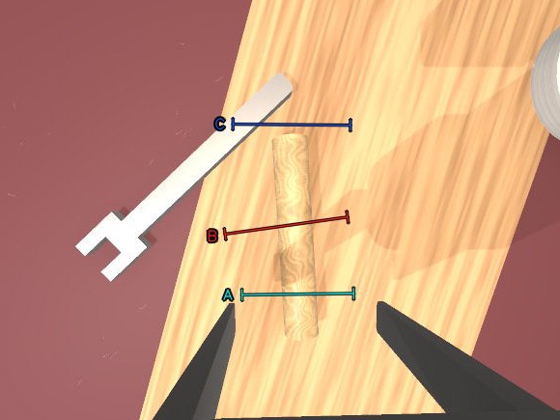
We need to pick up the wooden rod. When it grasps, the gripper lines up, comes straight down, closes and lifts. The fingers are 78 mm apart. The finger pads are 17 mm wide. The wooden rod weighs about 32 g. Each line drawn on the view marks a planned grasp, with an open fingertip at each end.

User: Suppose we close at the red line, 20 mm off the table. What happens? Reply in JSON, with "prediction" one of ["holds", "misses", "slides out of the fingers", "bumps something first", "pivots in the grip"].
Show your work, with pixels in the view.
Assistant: Open fingertips: [225, 234] and [347, 217]
Way in: clear.
The fingers overlap it by 3 mm from their tips.
They meet a corner or a slope.
That's too steep for friction to hold.
Answer: {"prediction": "slides out of the fingers"}
